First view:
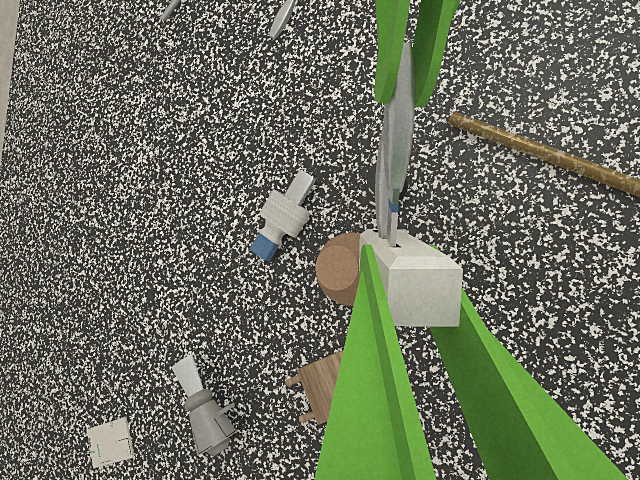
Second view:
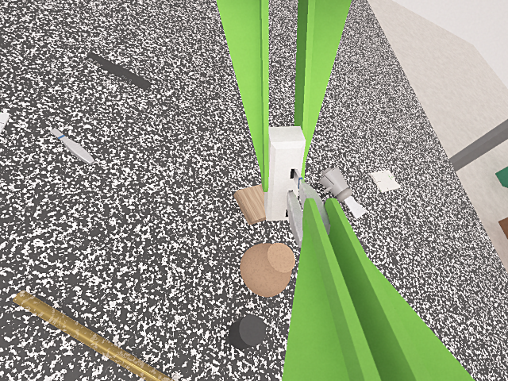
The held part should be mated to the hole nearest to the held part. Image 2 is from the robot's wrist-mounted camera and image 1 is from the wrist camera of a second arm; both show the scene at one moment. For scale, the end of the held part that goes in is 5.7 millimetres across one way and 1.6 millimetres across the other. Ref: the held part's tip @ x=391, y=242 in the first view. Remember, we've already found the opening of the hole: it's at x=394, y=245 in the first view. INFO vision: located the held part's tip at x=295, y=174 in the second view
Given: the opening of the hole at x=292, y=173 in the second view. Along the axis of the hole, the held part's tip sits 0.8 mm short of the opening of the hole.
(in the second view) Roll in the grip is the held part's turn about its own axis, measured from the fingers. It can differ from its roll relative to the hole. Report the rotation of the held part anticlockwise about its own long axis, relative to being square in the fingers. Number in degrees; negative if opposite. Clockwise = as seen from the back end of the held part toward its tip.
0
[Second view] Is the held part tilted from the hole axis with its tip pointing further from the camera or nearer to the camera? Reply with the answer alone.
further
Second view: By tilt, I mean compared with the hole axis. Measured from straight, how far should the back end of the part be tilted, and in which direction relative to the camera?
13°, away from the camera
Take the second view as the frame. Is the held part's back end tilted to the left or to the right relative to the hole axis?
right
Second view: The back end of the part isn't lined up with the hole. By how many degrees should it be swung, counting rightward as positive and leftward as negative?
-6°
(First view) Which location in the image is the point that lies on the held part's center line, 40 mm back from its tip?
x=400, y=83
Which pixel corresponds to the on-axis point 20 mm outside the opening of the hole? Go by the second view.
x=300, y=201
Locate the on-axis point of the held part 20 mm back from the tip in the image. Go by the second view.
x=305, y=193
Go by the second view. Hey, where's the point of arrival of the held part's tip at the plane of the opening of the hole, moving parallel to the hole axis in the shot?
x=294, y=173
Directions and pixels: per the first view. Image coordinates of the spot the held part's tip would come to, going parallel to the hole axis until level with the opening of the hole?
x=391, y=245
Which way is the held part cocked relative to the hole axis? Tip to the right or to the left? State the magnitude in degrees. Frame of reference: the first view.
left, 1 deg
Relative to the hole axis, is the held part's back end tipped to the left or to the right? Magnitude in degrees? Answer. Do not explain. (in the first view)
right, 1 deg
